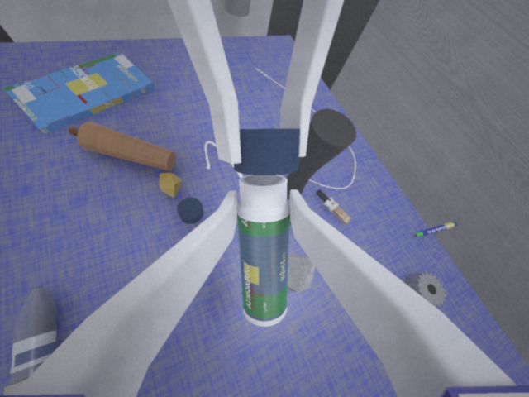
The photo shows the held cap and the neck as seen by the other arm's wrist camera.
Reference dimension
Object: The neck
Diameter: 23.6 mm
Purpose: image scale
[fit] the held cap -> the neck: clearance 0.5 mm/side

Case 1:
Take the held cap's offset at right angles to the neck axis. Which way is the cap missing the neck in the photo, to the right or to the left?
It's missing it to the right.

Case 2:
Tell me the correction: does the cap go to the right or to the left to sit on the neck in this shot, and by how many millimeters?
To the left, 1 millimeter

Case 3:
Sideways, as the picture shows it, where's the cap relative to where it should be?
Too far right

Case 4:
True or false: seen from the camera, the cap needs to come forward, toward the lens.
False

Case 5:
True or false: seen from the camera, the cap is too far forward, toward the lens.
True

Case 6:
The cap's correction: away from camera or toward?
Away from the camera.
